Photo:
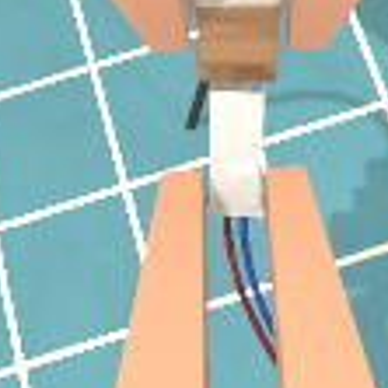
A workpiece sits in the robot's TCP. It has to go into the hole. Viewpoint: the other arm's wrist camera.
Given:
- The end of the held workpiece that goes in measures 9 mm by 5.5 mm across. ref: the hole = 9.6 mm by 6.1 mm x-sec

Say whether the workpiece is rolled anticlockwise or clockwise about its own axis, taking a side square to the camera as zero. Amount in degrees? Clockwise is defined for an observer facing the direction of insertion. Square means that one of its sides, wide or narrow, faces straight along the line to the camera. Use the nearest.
Can't tell exactly from this view: somewhere between 20° clockwise and 11° anticlockwise. I'd look again from closer, or from another side.
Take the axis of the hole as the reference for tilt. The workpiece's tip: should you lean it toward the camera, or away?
away
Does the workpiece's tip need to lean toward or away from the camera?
It needs to lean away from the camera.
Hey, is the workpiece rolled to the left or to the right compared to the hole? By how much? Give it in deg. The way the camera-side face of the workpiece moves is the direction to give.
Unclear from this view: somewhere between 21° left and 10° right. A closer look or another angle would help.
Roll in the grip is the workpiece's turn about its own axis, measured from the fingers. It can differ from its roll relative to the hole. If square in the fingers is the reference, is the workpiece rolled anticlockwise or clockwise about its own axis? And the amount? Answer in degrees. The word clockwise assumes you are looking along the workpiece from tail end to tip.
Can't tell exactly from this view: somewhere between 2° anticlockwise and 33° anticlockwise. A closer look or another angle would help.
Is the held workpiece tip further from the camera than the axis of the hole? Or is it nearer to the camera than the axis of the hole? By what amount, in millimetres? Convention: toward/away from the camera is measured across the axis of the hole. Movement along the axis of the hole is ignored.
nearer, 3 mm
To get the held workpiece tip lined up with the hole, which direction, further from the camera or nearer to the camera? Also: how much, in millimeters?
further, 3 mm
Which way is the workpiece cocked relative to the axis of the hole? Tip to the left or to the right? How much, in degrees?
right, 2°
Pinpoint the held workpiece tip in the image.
(238, 86)
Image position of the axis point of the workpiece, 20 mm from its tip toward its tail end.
(235, 192)
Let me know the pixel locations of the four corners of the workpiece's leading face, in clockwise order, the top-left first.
(213, 81), (265, 83), (264, 93), (210, 90)
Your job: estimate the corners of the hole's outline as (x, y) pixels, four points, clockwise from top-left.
(210, 67), (266, 66), (265, 78), (211, 78)
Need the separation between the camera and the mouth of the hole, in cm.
13.2 cm
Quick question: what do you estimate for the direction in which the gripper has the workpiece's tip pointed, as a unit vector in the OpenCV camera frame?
[0.03, -0.92, -0.38]
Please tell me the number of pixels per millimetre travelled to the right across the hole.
5.7
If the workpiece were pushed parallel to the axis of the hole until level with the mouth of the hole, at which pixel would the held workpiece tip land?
(238, 68)
